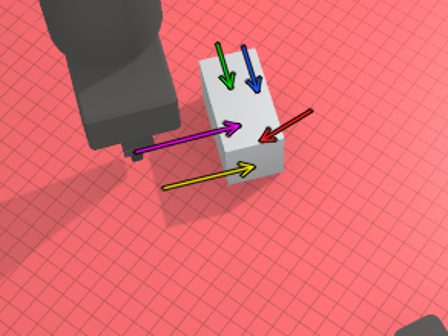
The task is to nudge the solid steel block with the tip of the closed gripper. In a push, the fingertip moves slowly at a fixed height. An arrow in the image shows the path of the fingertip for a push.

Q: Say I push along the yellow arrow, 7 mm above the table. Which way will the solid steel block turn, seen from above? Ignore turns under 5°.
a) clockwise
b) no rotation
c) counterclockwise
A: c
